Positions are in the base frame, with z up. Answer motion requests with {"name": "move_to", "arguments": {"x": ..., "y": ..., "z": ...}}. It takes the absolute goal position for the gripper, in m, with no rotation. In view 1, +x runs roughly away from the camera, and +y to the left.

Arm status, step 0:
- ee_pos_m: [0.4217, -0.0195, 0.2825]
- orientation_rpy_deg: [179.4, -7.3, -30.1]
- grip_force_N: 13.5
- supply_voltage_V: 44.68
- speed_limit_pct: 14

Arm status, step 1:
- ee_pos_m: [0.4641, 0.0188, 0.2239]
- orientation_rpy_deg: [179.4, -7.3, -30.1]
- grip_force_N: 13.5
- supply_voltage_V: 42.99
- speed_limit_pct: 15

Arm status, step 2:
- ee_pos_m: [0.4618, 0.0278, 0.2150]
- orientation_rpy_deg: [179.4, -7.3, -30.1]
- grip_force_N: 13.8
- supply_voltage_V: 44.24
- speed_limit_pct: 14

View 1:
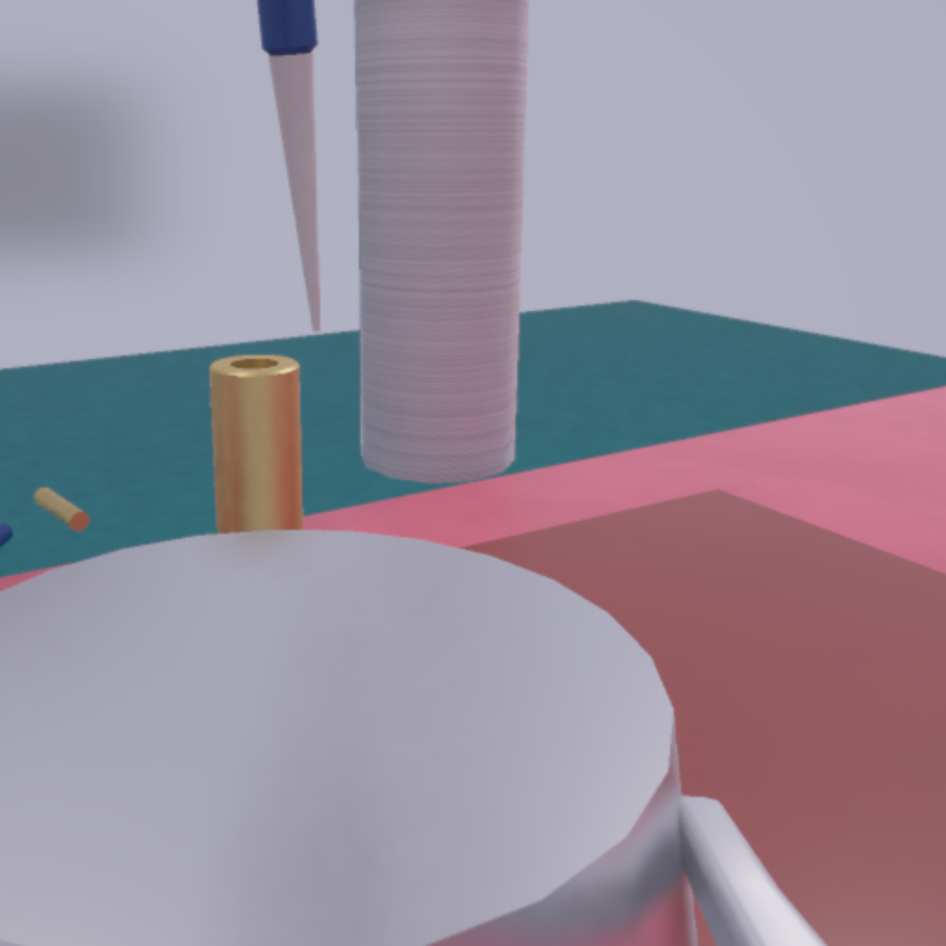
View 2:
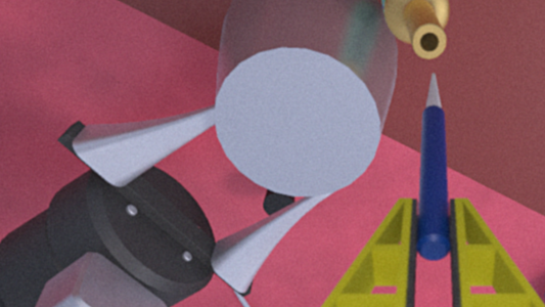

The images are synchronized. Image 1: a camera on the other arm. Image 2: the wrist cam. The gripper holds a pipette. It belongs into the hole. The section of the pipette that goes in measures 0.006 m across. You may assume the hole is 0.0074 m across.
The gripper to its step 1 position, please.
{"name": "move_to", "arguments": {"x": 0.4641, "y": 0.0188, "z": 0.2239}}
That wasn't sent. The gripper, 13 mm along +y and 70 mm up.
{"name": "move_to", "arguments": {"x": 0.4618, "y": 0.0408, "z": 0.2850}}
